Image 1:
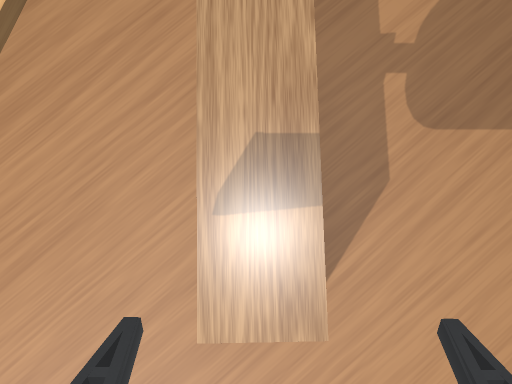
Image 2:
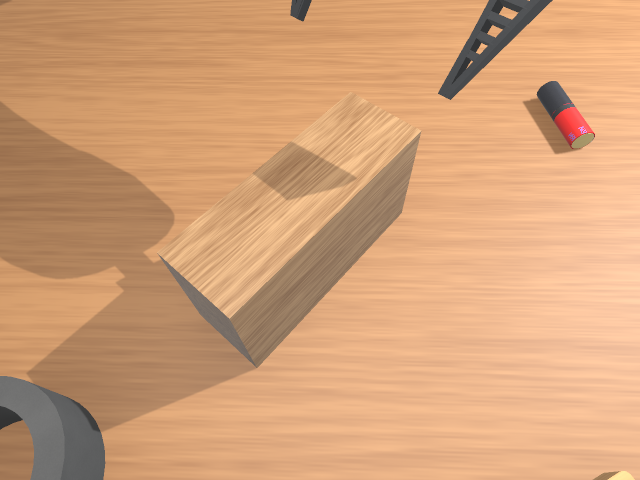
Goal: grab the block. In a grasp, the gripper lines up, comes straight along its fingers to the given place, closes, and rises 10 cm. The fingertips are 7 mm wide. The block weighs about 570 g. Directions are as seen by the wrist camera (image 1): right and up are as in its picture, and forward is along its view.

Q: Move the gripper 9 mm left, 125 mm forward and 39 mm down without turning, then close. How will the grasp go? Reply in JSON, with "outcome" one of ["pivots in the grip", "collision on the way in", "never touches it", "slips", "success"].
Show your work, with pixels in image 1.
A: Open fingertips: (178, 326) and (342, 327)
Their height above the table: 11 mm
Way in: clear.
Between the pads: nothing. They close 4 mm to the side of it.
Answer: {"outcome": "never touches it"}

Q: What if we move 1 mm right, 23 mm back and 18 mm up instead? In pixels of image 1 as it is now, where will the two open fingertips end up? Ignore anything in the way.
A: (124, 287) and (473, 288)

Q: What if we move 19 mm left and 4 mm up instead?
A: (88, 312) and (384, 313)
